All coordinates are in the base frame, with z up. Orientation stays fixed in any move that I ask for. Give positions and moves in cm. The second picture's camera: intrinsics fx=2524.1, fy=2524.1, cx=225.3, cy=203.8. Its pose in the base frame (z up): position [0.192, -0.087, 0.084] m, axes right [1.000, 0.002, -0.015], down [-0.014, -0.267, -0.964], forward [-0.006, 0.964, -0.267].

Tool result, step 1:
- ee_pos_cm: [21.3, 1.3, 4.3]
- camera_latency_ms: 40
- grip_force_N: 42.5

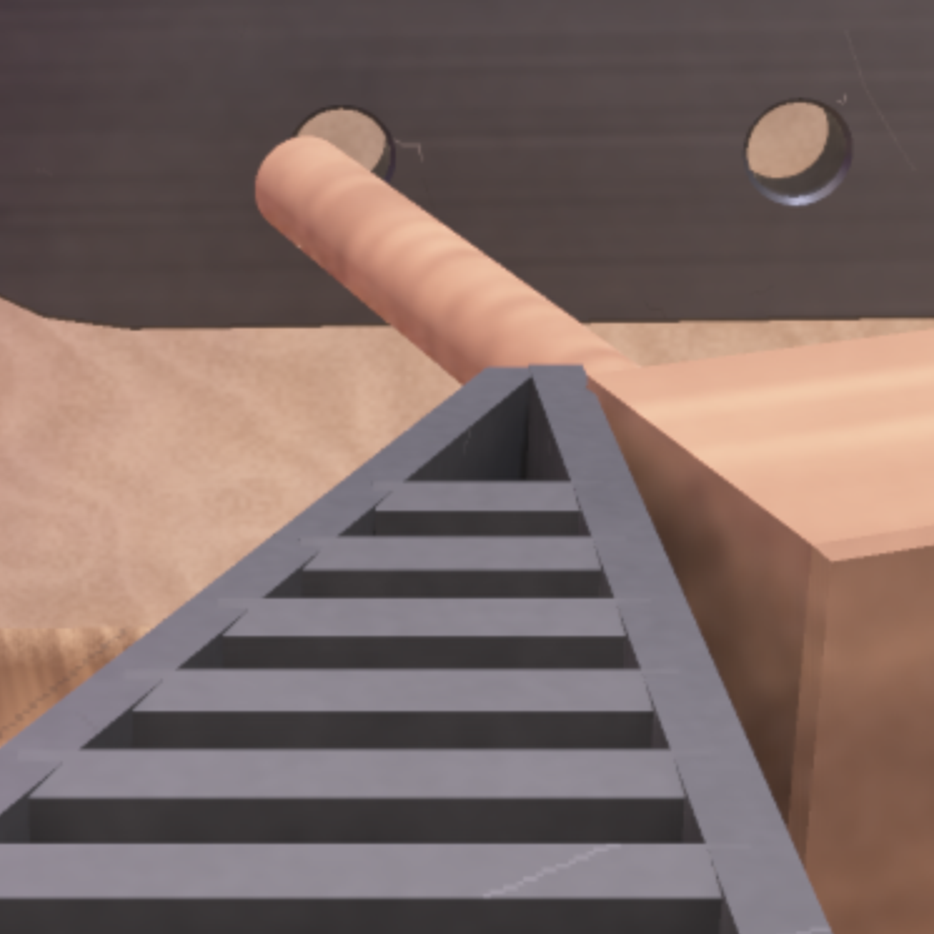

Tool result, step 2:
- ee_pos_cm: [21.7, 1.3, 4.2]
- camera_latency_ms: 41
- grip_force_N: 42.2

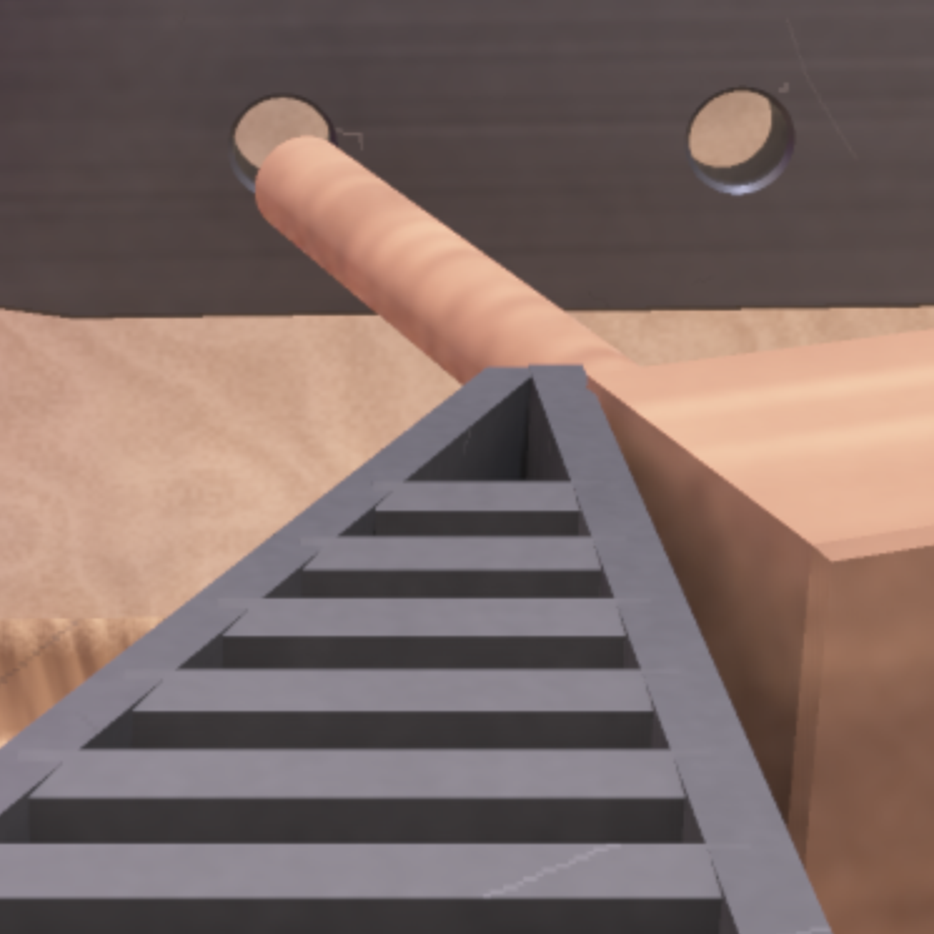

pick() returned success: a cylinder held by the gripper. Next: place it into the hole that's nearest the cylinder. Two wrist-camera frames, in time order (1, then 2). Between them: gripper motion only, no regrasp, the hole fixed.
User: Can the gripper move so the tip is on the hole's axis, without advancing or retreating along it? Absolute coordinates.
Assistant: [21.6, 1.3, 4.2]

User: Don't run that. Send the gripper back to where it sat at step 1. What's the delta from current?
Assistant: [-0.4, 0.0, 0.1]

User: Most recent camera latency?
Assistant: 41 ms
